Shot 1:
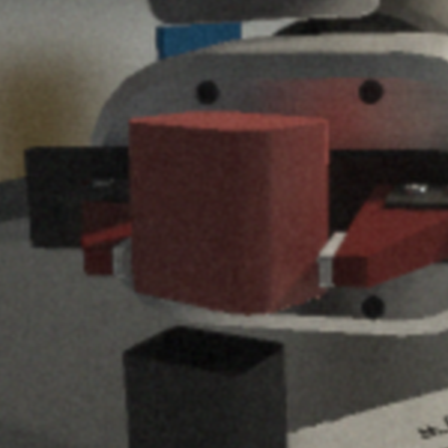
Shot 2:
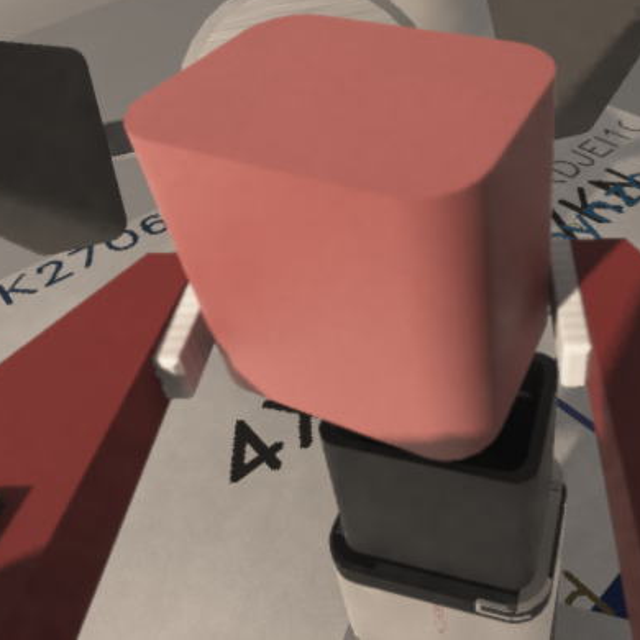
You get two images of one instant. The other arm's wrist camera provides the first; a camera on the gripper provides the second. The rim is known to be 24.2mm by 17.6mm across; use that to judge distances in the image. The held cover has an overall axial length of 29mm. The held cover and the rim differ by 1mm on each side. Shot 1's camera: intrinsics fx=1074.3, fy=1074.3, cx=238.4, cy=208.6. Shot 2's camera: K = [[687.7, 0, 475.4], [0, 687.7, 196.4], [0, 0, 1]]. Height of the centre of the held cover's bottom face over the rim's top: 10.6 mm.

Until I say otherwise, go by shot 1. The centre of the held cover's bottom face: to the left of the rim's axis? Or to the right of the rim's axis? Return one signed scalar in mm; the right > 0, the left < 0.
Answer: 4.7

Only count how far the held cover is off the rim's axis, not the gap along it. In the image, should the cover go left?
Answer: Yes

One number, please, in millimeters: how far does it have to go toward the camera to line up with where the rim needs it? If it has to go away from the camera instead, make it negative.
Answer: -0.9 mm

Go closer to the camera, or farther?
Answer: Farther.

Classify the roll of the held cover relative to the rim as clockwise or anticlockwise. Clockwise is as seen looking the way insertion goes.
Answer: clockwise

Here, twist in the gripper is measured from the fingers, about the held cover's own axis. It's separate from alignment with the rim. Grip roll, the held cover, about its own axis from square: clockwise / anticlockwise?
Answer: clockwise

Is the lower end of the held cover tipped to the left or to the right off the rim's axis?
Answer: left

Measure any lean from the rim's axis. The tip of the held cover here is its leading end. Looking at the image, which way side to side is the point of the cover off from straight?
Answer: Left

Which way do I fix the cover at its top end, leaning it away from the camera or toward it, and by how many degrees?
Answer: Toward the camera, 2°

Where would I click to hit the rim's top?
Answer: (203, 349)

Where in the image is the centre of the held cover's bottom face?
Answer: (228, 290)

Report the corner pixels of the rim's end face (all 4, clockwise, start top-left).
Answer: (116, 354), (174, 324), (290, 343), (237, 378)

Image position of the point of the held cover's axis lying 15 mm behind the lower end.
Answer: (228, 202)

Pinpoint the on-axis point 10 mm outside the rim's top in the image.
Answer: (201, 293)

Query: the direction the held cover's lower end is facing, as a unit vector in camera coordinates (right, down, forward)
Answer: [0.01, 0.98, 0.18]

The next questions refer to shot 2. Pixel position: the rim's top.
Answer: (443, 395)

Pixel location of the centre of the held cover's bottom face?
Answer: (391, 334)

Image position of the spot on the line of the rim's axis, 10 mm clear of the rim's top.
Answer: (437, 333)

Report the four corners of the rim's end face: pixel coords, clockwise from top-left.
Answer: (370, 323), (562, 356), (535, 489), (310, 440)

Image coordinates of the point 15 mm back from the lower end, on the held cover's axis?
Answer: (371, 222)

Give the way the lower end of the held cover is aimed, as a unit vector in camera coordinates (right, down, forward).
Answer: [0.04, 0.79, 0.61]

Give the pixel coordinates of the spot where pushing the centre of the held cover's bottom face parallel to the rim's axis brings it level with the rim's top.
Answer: (400, 401)

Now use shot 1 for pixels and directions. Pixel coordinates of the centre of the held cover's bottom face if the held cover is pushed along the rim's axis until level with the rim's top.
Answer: (231, 349)

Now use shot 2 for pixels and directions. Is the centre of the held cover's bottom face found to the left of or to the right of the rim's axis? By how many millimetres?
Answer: 4.8 mm left

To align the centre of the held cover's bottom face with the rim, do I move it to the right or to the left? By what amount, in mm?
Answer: 4.8 mm right
